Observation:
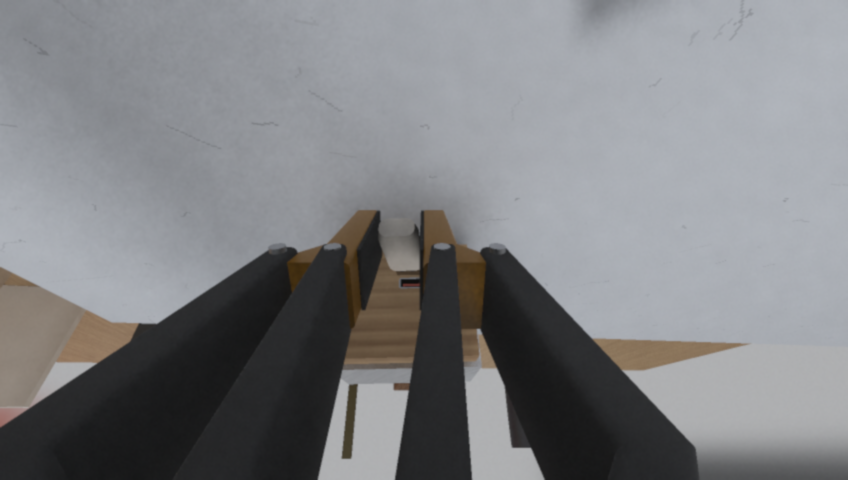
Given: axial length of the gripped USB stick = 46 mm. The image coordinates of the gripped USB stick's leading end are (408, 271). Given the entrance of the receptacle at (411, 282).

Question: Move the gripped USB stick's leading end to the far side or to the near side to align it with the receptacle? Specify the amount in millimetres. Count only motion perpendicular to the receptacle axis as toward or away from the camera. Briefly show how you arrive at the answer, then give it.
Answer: Leading end at (408, 271), receptacle at (411, 282)
Gap along the axis ≈ 14.4 mm
Pushed straight in, it lands at (409, 282)
Its miss has a component of 0.3 px to the far side
Scale that way ≈ 1.64 px/mm
Offset = 0.3 / 1.64 = 0.2 mm
=> 0.2 mm to the near side

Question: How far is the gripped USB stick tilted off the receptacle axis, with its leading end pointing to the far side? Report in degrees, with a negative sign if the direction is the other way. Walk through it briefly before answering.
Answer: Leading end at (408, 271)
30 mm back along its center line: (401, 245)
If it were straight, that would be at (405, 240)
The difference has a component of 4.7 px to the near side
At about 1.93 px/mm, that's 4.7 / 1.93 = 2.4 mm
Its back end leans asin(2.4 / 30) = 5° that way, so its leading end points to the far side
=> 5

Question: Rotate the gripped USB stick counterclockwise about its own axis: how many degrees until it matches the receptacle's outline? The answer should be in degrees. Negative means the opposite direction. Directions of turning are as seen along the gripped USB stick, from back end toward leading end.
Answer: 1

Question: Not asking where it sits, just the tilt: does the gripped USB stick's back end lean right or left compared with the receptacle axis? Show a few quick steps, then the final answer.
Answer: Leading end at (408, 271)
30 mm back along its center line: (401, 245)
If it were straight, that would be at (405, 240)
The difference has a component of 4.7 px left
At about 2.29 px/mm, that's 4.7 / 2.29 = 2.1 mm
Its back end leans asin(2.1 / 30) = 4° that way, so its leading end points right
=> Left
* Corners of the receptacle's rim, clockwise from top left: (400, 279), (422, 278), (422, 286), (400, 287)
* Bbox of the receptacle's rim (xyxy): [400, 278, 422, 287]
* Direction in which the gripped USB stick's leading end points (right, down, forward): [0.06, 0.47, 0.88]
